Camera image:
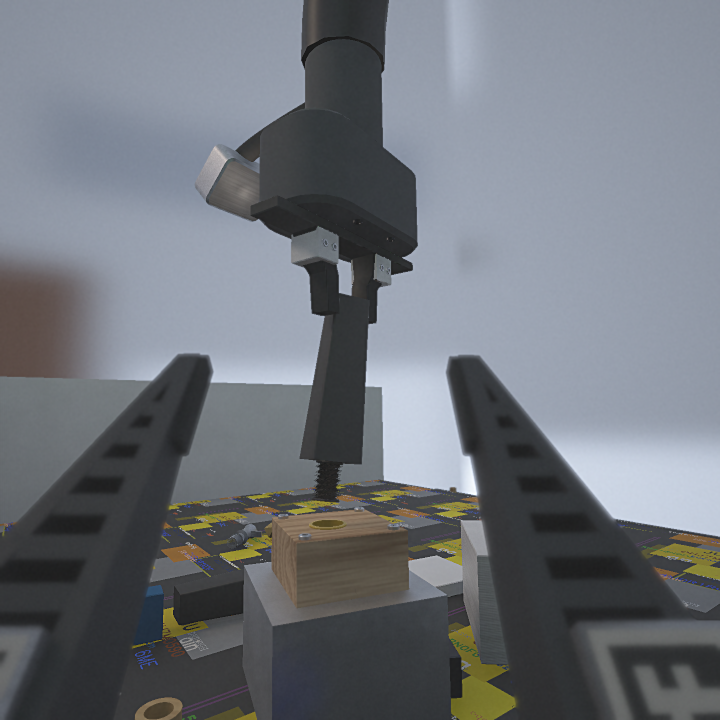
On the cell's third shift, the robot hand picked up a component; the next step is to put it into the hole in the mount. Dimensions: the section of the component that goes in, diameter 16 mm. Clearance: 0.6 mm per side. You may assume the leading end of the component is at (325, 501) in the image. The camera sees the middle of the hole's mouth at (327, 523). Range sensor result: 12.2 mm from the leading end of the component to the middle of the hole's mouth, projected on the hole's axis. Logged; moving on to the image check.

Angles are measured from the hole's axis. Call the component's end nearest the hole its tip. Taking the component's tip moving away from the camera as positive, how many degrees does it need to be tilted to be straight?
7°
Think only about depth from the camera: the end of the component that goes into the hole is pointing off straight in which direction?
Toward the camera
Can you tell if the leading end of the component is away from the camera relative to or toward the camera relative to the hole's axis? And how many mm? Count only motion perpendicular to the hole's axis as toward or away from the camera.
Can't tell exactly from this view: somewhere between 10.0 mm toward and 0.0 mm. I'd look again from closer, or from another side.
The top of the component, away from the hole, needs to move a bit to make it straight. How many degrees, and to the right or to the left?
7° to the left
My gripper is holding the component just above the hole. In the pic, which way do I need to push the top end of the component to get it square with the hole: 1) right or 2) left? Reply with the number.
2
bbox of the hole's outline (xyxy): [312, 519, 343, 527]
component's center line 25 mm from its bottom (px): (330, 454)
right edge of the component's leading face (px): (338, 502)
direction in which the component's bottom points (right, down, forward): [-0.10, 0.97, -0.24]
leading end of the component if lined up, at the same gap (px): (327, 500)
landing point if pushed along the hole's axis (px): (325, 524)
